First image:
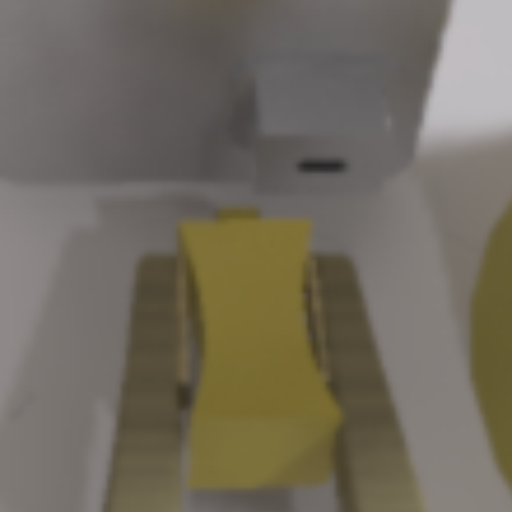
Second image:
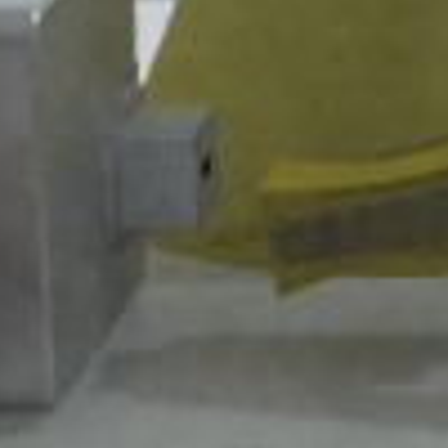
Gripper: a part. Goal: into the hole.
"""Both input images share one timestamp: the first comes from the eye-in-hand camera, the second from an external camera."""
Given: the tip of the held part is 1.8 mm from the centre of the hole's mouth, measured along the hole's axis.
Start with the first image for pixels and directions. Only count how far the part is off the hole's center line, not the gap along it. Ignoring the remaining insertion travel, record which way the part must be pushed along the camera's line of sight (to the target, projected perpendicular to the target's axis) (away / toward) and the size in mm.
Toward, 3.8 mm

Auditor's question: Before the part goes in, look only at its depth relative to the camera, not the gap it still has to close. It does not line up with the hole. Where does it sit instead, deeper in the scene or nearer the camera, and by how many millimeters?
Deeper in the scene, 3.8 mm

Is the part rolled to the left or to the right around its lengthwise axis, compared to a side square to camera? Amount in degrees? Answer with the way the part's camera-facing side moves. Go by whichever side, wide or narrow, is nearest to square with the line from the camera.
Unclear from this view: somewhere between 29° left and 13° right. I'd look again from closer, or from another side.

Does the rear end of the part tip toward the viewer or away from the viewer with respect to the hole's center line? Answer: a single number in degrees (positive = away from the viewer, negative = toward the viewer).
-9

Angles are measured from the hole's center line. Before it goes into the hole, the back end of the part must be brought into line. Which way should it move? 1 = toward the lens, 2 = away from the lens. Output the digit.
2

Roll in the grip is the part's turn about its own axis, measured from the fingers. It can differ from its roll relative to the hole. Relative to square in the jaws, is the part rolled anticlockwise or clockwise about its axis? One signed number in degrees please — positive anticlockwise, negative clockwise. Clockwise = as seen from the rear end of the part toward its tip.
0

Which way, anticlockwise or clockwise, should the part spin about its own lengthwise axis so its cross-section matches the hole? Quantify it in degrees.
0°
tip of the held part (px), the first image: (237, 210)
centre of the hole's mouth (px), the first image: (321, 166)
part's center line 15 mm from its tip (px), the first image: (249, 324)
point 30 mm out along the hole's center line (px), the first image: (350, 437)
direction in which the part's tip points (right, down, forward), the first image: [-0.02, -0.73, 0.69]
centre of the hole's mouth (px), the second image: (206, 167)
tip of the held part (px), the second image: (212, 238)
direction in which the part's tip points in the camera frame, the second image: [-0.98, 0.17, 0.13]
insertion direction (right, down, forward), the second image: [-0.99, 0.01, 0.12]
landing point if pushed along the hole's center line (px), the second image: (194, 238)
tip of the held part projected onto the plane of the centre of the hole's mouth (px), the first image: (236, 196)
